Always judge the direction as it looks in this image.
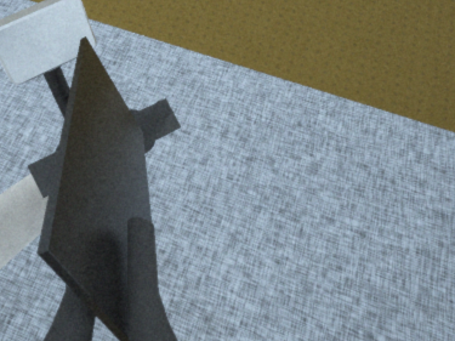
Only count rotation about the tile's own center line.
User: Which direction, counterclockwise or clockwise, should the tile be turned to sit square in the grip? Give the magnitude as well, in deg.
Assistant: 25 degrees clockwise
